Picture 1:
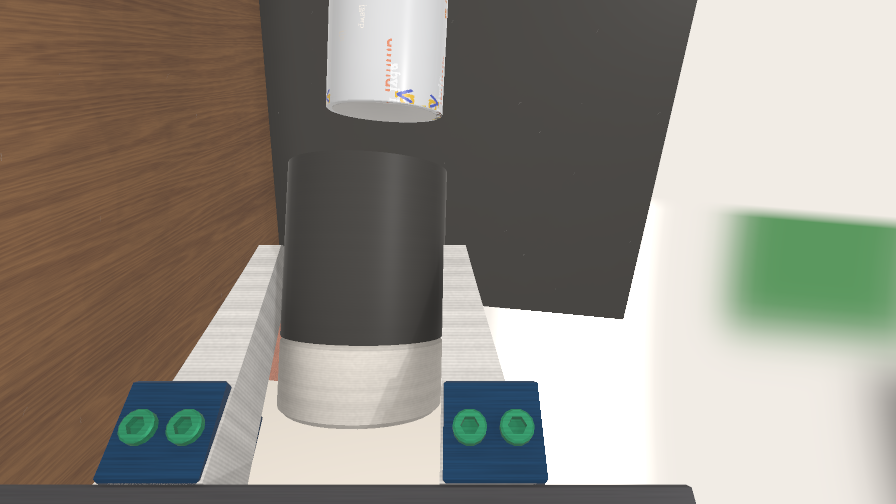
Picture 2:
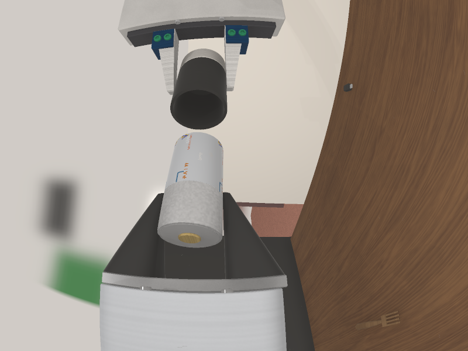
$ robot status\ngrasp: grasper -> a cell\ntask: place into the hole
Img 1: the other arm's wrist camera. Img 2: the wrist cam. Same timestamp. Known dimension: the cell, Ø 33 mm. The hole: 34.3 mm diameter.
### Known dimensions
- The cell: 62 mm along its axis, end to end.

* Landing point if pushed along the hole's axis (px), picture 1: (382, 183)
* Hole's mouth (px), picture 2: (198, 110)
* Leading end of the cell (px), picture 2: (198, 150)
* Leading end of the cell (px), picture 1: (385, 113)
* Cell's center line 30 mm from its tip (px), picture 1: (389, 4)
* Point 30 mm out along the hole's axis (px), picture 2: (195, 145)
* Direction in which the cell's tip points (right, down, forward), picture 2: [-0.02, -0.78, 0.63]
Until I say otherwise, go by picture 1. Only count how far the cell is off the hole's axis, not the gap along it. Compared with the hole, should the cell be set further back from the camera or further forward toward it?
Further forward
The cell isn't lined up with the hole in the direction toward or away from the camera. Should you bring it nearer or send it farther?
Nearer
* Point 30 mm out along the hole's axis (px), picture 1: (374, 52)
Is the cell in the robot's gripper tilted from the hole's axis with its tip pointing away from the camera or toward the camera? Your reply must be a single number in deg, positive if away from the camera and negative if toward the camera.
+9
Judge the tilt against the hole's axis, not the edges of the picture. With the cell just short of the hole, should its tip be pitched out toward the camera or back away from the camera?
Out toward the camera
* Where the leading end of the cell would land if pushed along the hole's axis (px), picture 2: (200, 128)
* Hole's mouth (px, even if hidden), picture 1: (369, 170)
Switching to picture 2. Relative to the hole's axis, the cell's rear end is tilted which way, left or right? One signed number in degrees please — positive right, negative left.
-3
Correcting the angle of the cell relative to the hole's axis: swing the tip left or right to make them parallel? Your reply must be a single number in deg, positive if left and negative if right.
+3
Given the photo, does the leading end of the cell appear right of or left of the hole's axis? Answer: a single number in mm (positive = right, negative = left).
+2.3
